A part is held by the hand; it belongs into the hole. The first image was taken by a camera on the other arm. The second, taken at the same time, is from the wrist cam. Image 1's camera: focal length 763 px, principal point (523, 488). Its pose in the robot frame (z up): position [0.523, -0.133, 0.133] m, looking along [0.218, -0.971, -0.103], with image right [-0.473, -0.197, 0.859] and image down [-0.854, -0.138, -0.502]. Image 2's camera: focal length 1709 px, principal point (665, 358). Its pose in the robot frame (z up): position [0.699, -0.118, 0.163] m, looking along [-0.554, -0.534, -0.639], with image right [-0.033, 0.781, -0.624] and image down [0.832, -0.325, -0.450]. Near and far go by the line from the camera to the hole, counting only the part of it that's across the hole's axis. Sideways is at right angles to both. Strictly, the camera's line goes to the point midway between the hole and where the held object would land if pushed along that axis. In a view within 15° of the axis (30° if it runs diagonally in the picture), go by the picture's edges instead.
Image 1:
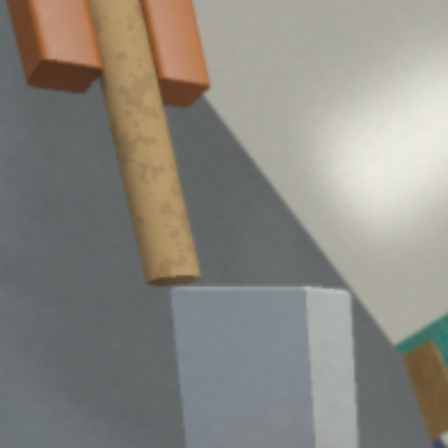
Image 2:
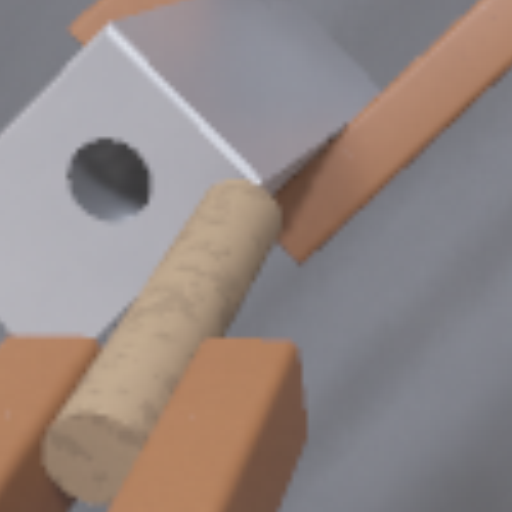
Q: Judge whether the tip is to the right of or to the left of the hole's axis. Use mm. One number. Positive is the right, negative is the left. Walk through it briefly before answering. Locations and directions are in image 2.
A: Tip at (240, 217), hole at (109, 181)
Gap along the axis ≈ 0.9 mm
Pushed straight in, it lands at (243, 215)
Its miss has a component of 131.2 px to the right
Scale that way ≈ 10.43 px/mm
Offset = 131.2 / 10.43 = 12.6 mm
Answer: 12.6
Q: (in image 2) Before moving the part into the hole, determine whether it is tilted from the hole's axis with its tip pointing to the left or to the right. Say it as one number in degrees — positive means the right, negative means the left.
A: -3
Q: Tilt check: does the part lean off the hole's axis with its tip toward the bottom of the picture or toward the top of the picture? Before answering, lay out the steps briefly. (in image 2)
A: Tip at (240, 217)
30 mm back along its center line: (149, 370)
If it were straight, that would be at (123, 304)
The difference has a component of 67.9 px toward the bottom of the picture
At about 12.41 px/mm, that's 67.9 / 12.41 = 5.5 mm
Its tail end leans asin(5.5 / 30) = 11° that way, so its tip points toward the top of the picture
Answer: Up
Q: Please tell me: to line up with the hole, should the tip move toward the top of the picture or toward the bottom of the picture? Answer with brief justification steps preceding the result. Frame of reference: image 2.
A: Tip at (240, 217), hole at (109, 181)
Gap along the axis ≈ 0.9 mm
Pushed straight in, it lands at (243, 215)
Its miss has a component of 32.3 px toward the bottom of the picture
Scale that way ≈ 10.49 px/mm
Offset = 32.3 / 10.49 = 3.1 mm
Answer: Up
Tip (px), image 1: (174, 280)
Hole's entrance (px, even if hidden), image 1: (261, 288)
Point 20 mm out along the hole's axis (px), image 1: (251, 154)
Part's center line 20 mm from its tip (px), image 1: (143, 143)
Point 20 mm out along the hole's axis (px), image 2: (19, 230)
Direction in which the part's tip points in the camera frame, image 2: [0.02, -0.47, 0.88]
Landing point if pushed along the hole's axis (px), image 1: (174, 286)
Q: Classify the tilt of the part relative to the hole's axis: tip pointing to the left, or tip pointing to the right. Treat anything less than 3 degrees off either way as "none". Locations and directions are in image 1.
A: Right
